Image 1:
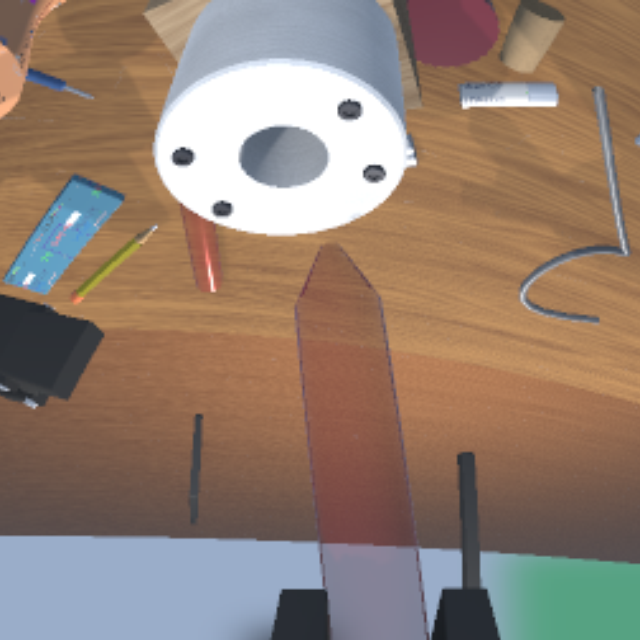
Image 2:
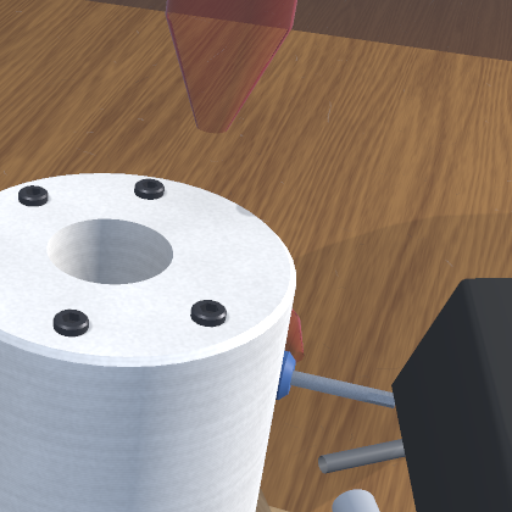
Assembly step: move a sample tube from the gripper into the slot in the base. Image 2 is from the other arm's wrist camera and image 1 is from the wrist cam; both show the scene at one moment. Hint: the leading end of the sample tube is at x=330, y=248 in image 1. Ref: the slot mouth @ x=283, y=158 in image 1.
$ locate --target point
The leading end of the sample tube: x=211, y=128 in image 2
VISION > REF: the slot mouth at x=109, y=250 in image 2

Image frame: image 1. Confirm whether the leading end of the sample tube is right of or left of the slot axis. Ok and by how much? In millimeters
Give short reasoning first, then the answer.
Tip at x=330, y=248, slot at x=283, y=158
Gap along the axis ≈ 19.0 mm
Pushed straight in, it lands at x=331, y=197
Its miss has a component of 49.9 px right
Scale that way ≈ 3.97 px/mm
Offset = 49.9 / 3.97 = 12.6 mm
So: Right, 12.6 mm
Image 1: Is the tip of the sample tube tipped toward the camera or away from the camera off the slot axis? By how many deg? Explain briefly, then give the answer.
Tip at x=330, y=248
50 mm back along its center line: x=353, y=427
If it were straight, that would be at x=327, y=425
The difference has a component of 2.5 px away from the camera
At about 1.83 px/mm, that's 2.5 / 1.83 = 1.4 mm
Its rear end leans asin(1.4 / 50) = 2° that way, so its tip points toward the camera
So: Toward, 2°
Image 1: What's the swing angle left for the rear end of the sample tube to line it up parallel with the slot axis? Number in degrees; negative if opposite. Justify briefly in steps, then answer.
Tip at x=330, y=248
50 mm back along its center line: x=353, y=427
If it were straight, that would be at x=327, y=425
The difference has a component of 26.1 px right
At about 4.63 px/mm, that's 26.1 / 4.63 = 5.6 mm
Its rear end leans asin(5.6 / 50) = 6° that way, so its tip points left
So: 6
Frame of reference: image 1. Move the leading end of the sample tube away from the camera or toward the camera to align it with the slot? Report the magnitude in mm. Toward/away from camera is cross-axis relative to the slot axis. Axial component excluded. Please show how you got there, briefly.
Image 1: tip at x=330, y=248, slot at x=283, y=158
Image 2: tip at x=211, y=128, slot at x=109, y=250
Let g be the gap along the axis, d the offset away from image 1's camera, and s the offset to the right in image 1
s ≈ 12.6 mm
In image 1 it looks 22.7 mm out along the axis: 0.65 g + 0.76 d - 0.05 s = 22.7
In image 2 it looks 21.7 mm out along the axis: 0.86 g - 0.07 d + 0.51 s = 21.7
Solving: g = 18.9 mm, d = 14.5 mm
So: Toward, 14.5 mm
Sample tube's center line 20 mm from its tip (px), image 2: x=229, y=9
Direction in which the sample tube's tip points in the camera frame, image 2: [-0.05, 0.87, 0.50]
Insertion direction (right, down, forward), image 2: [0.00, 0.81, 0.58]
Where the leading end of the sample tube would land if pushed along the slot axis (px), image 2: x=200, y=225
